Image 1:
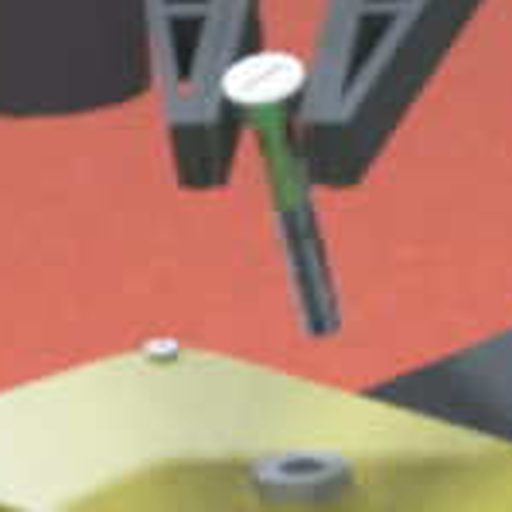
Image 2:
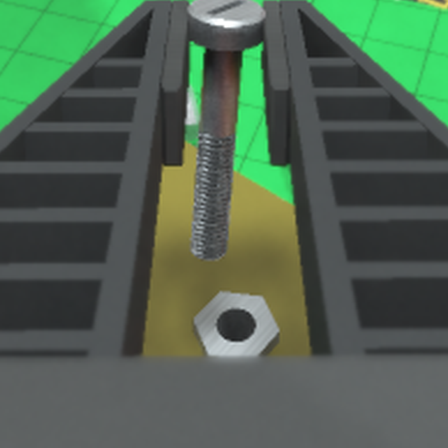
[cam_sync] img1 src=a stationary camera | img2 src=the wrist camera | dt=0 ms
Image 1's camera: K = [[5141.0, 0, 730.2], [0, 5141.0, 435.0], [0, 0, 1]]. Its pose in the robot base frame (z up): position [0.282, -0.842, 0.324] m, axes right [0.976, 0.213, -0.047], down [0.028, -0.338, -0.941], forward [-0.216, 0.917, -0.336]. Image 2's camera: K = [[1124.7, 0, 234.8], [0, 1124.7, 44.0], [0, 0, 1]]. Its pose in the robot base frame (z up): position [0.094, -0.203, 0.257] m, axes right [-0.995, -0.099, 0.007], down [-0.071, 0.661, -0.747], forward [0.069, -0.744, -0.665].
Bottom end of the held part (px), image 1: [323, 327]
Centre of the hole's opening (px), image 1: [301, 466]
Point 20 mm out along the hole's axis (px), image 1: [288, 305]
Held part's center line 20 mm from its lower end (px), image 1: [289, 187]
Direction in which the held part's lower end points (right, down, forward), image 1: [0.15, 0.79, 0.60]
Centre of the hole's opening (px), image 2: [236, 325]
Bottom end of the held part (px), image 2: [208, 250]
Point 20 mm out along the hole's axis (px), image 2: [237, 237]
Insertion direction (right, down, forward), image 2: [-0.01, 0.75, 0.66]
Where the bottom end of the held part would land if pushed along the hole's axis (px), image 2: [209, 325]
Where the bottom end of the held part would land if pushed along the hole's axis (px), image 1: [333, 465]
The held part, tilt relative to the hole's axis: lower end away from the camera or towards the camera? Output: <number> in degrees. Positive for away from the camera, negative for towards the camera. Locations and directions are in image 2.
-18
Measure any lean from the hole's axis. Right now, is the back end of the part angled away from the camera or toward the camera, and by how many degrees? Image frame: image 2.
Away from the camera, 18 degrees
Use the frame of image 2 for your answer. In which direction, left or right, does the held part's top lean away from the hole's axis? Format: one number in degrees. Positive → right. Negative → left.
4
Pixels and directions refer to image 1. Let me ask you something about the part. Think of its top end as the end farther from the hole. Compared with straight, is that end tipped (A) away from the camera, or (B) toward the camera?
B
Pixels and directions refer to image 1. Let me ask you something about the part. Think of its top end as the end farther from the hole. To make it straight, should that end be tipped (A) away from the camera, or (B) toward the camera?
A
